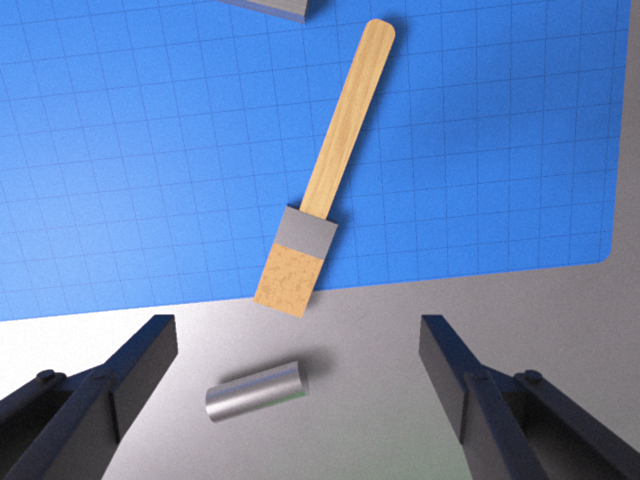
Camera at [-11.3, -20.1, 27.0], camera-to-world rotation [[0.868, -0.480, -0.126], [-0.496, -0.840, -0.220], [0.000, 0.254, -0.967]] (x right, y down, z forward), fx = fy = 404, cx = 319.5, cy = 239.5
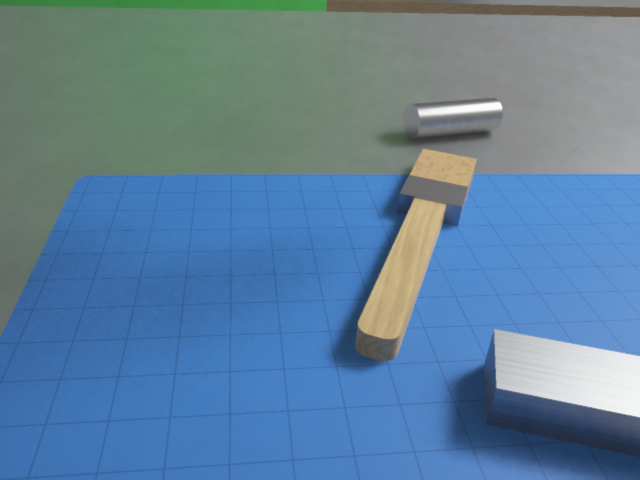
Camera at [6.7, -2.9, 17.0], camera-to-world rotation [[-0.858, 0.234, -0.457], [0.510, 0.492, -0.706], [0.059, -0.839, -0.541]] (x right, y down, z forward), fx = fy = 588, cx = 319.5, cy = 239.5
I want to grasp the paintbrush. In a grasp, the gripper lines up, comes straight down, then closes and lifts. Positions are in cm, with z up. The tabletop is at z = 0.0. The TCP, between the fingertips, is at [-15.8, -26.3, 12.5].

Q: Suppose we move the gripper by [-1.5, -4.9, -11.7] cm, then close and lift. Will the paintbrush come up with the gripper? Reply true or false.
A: false
